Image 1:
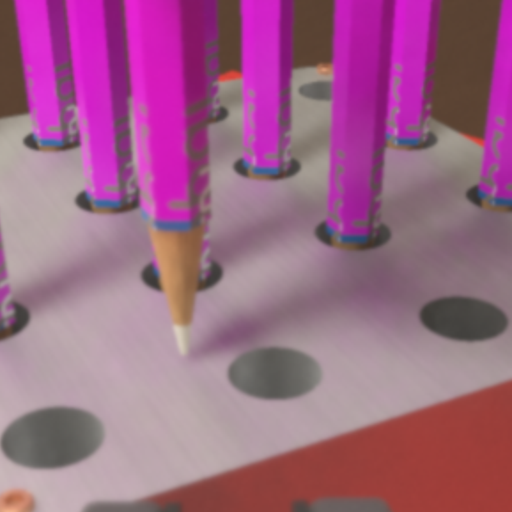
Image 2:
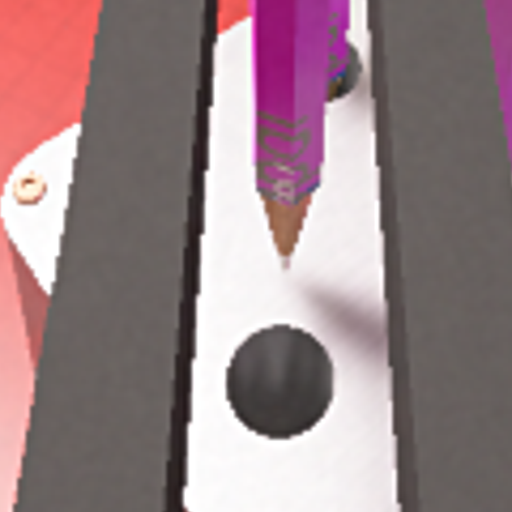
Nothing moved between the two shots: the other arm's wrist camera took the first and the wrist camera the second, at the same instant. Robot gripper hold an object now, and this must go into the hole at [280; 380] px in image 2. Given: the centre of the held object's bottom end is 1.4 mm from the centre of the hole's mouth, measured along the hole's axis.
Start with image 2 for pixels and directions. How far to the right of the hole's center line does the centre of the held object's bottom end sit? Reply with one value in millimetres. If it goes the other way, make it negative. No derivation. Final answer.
0.3
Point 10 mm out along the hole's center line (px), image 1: (275, 315)
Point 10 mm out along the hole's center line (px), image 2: (281, 340)
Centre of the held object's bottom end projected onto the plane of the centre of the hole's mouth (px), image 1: (184, 360)
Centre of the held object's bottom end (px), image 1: (184, 353)

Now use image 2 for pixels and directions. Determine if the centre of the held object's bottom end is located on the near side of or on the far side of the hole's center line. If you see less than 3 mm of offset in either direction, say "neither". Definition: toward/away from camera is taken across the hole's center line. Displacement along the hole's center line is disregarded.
Far side

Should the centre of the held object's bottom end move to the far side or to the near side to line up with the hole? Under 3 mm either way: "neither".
Near side
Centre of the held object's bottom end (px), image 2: (285, 268)
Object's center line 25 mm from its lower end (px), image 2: (286, 161)
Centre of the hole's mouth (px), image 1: (275, 372)
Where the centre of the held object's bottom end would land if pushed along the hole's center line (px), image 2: (285, 273)
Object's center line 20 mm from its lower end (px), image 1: (177, 235)
